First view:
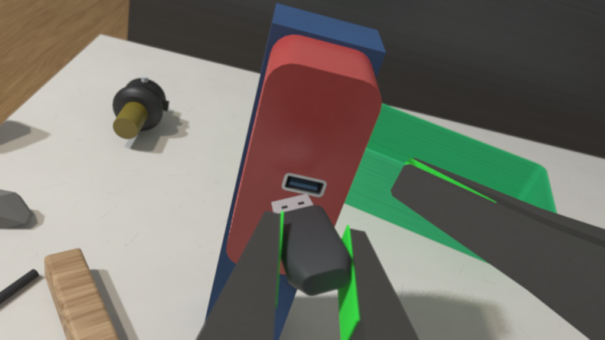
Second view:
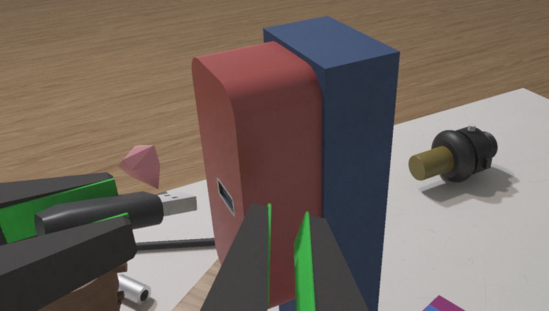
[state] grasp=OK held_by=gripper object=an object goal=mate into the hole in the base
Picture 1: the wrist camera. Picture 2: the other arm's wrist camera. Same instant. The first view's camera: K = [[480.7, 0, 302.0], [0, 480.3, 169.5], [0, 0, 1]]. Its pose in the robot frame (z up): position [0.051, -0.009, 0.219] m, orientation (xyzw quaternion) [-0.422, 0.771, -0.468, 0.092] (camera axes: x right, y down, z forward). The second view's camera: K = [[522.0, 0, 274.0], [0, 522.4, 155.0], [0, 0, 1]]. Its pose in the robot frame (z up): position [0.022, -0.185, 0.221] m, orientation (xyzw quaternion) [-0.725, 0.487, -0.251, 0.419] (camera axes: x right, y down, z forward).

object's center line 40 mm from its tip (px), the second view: [54, 224]
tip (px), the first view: [290, 203]
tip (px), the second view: [188, 200]
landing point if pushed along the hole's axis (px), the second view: [221, 190]
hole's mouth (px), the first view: [304, 185]

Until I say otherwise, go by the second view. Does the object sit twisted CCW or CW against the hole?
It sits twisted 22.3° CCW.

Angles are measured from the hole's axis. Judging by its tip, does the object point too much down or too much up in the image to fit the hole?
down

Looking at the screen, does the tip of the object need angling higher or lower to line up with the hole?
Higher

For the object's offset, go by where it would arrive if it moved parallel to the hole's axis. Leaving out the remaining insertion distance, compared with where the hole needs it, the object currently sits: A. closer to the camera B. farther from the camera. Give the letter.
B

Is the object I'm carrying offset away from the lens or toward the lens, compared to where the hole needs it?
It's offset away from the lens.
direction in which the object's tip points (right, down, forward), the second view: [0.80, -0.11, 0.59]

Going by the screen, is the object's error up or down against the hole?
The error is up on the screen.

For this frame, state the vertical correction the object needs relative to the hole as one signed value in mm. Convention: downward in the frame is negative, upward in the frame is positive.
-2 mm
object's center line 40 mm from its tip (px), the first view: [321, 273]
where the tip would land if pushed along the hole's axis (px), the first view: [291, 183]

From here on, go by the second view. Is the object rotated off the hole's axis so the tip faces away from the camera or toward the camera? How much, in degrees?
away, 16.7°

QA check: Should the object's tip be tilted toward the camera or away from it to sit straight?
The tip should be tilted 16.7° toward the camera.
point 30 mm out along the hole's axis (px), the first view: [303, 245]
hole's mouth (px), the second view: [225, 196]
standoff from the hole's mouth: 11 mm

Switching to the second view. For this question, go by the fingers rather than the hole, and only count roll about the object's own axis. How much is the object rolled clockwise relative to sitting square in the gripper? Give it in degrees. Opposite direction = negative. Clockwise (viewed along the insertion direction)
-23.6
